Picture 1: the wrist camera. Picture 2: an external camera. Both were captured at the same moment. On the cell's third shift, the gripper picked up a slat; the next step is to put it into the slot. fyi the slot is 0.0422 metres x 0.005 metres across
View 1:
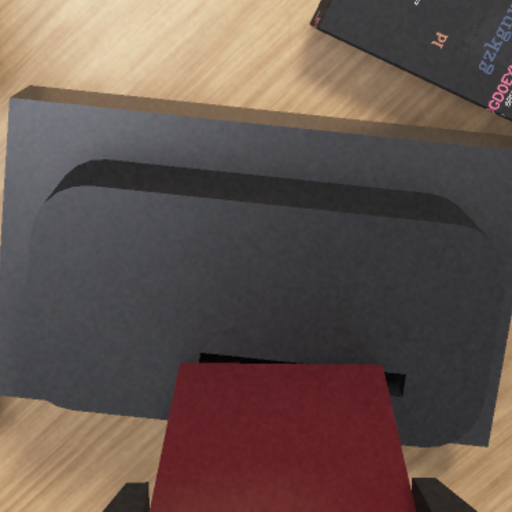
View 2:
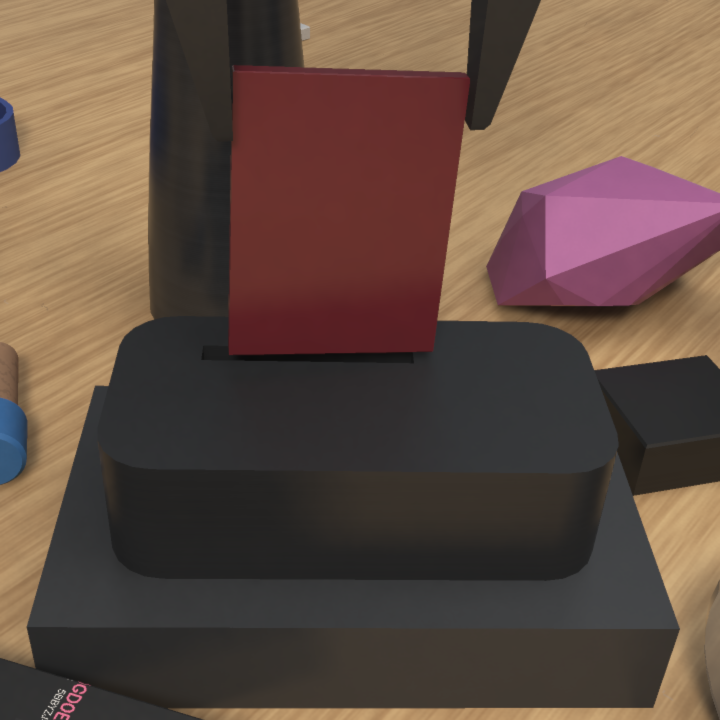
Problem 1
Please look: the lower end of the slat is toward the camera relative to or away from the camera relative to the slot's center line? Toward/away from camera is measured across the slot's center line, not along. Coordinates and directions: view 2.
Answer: toward
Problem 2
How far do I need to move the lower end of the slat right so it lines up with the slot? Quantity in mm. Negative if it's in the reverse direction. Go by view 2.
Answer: -4.6
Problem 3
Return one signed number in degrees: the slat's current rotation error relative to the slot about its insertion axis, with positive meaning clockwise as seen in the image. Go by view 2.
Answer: -7
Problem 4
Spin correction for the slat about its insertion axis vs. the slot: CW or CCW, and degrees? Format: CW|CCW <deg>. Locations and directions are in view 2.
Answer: CW 7
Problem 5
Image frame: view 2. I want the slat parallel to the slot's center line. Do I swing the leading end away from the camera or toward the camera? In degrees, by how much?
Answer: away, 4 deg
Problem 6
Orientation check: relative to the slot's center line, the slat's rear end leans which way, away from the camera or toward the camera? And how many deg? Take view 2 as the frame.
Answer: away, 4 deg
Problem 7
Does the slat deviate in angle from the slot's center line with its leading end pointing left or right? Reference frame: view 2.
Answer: left
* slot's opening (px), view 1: (301, 374)
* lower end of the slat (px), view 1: (280, 371)
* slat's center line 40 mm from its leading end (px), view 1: (281, 482)
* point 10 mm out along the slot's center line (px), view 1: (305, 395)
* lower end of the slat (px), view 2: (331, 349)
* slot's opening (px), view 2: (308, 354)
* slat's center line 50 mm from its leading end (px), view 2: (350, 102)
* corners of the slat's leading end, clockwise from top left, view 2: (228, 346), (429, 343), (432, 352), (228, 355)
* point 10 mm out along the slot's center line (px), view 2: (308, 312)
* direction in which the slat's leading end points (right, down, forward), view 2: [-0.08, 0.84, 0.53]
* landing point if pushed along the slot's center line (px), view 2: (331, 358)
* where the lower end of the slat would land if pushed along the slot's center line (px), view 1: (279, 366)
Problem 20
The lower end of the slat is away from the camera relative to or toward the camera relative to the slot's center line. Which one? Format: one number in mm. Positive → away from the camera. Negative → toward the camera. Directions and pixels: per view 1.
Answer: -2.4
